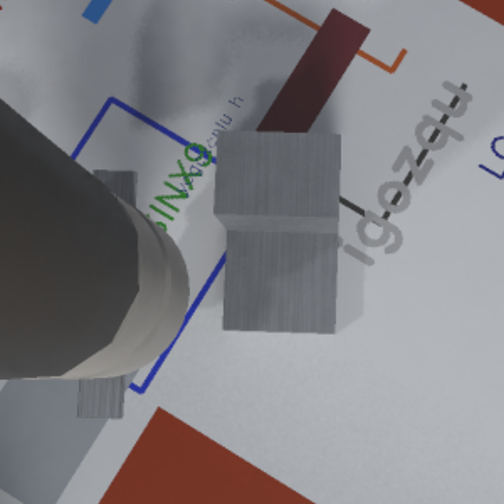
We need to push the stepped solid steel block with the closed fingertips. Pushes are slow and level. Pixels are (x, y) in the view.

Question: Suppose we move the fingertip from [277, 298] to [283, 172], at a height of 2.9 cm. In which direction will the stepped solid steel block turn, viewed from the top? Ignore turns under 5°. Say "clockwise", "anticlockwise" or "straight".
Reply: straight

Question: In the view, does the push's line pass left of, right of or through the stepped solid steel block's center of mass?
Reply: Through it

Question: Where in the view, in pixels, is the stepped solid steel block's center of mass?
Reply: [281, 209]
